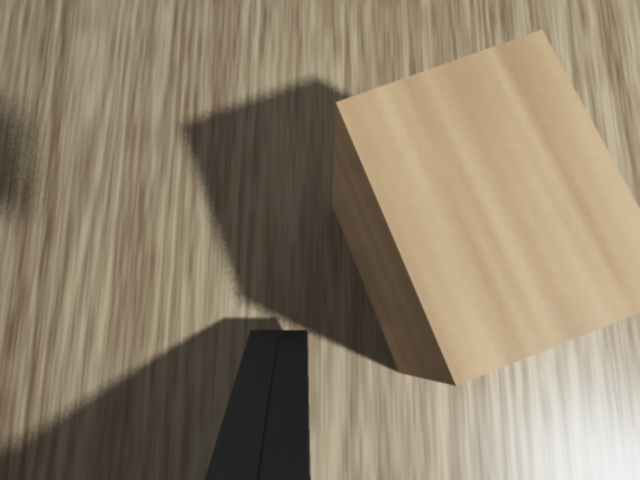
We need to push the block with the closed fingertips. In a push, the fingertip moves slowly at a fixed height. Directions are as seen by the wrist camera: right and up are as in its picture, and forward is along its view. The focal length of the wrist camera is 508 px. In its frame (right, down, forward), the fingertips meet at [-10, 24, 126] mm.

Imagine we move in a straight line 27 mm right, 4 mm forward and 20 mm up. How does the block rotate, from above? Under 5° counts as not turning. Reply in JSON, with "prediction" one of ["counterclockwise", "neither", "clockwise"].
{"prediction": "clockwise"}
